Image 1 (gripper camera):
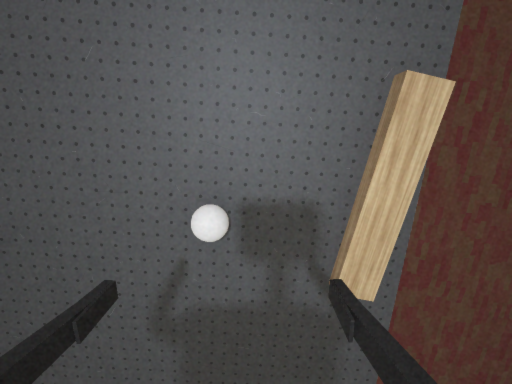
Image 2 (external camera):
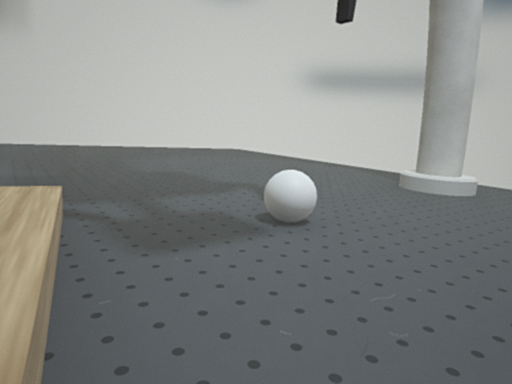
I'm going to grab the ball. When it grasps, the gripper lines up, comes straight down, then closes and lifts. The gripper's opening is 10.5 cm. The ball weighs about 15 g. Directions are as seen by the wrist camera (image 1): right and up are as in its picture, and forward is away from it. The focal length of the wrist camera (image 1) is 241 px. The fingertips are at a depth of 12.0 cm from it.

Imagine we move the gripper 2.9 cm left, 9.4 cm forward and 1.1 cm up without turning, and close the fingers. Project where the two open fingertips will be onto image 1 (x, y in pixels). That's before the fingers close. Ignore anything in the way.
(145, 233) and (264, 233)

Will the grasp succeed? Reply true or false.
false

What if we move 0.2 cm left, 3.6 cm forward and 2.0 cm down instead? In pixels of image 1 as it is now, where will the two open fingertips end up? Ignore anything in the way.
(146, 297) and (308, 296)

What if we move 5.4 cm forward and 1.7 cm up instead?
(160, 234) and (306, 234)
